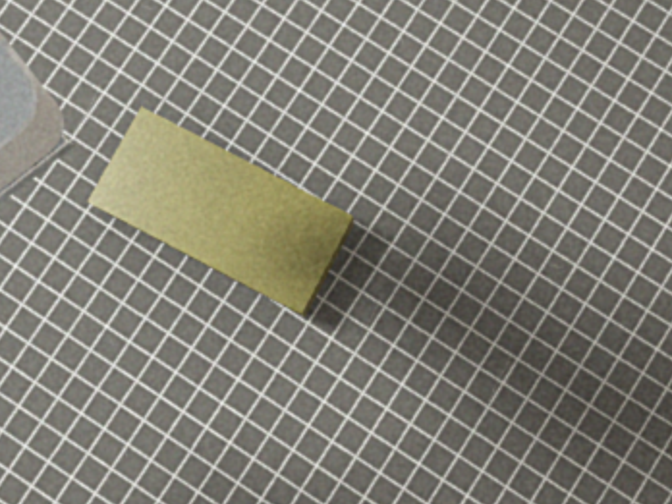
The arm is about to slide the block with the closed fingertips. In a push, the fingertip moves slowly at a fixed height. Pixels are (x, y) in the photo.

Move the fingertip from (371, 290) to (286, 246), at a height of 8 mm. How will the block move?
It slides along with almost no turn.
